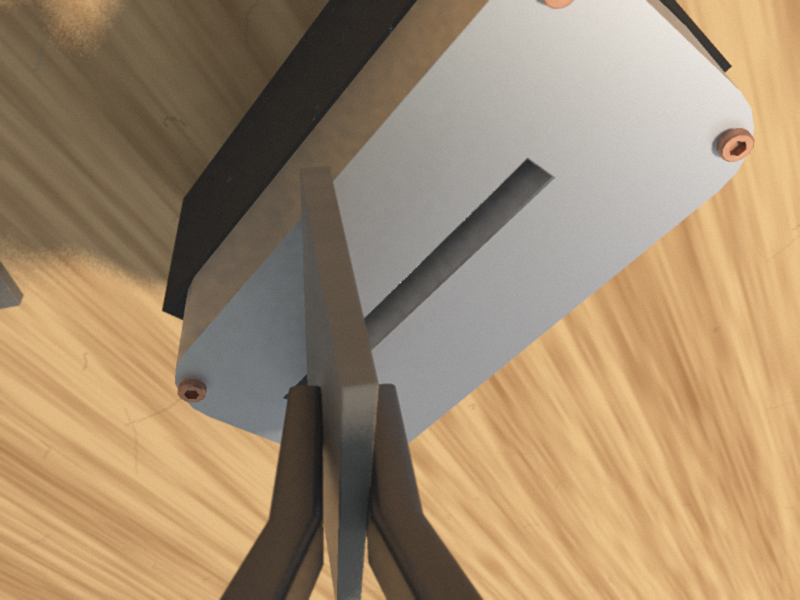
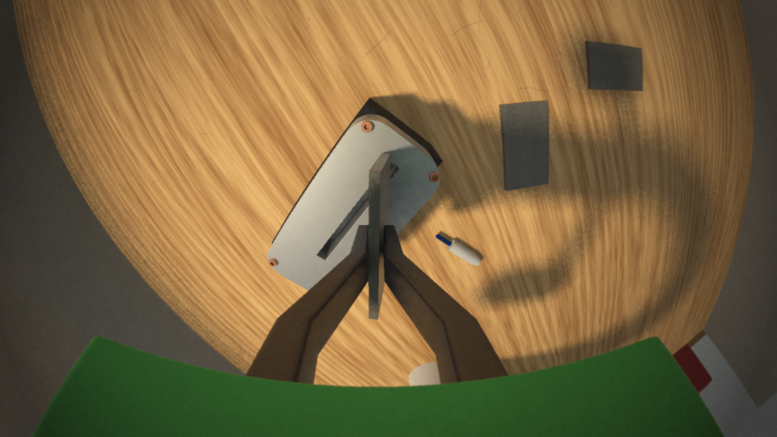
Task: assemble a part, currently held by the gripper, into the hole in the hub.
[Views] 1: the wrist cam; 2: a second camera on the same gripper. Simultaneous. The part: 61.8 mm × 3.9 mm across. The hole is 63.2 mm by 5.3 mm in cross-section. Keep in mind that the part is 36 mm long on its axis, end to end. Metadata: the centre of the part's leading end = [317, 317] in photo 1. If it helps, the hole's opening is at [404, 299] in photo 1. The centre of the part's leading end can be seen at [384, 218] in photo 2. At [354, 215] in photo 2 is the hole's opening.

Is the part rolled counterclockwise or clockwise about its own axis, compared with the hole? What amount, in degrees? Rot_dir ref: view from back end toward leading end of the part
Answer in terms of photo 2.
counterclockwise, 36°
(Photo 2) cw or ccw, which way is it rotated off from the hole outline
ccw
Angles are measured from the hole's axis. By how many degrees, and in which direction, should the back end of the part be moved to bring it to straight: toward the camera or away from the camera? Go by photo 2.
5°, away from the camera
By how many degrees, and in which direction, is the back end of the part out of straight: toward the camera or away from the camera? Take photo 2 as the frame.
5°, toward the camera
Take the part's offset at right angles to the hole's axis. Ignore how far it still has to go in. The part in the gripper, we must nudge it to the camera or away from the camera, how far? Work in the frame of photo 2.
Away from the camera, 1 mm.
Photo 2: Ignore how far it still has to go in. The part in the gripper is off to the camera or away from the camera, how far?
To the camera, 1 mm.
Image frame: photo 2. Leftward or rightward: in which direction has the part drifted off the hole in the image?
Rightward
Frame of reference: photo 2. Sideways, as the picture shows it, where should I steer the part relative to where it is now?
Further left
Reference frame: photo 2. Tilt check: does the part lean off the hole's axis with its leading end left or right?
right
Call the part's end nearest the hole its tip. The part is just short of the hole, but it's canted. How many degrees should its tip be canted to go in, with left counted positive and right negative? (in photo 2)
+7°
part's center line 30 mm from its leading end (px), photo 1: [346, 482]
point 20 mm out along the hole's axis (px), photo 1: [416, 391]
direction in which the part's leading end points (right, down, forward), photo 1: [-0.20, -0.74, 0.64]
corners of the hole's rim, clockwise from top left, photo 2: [389, 161], [399, 168], [325, 260], [316, 255]
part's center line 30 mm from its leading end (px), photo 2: [375, 247]
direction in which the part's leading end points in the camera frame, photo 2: [0.10, -0.37, 0.92]
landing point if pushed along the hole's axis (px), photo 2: [384, 215]
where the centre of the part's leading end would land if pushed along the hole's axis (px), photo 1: [316, 303]
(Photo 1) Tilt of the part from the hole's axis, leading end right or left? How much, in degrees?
left, 6°
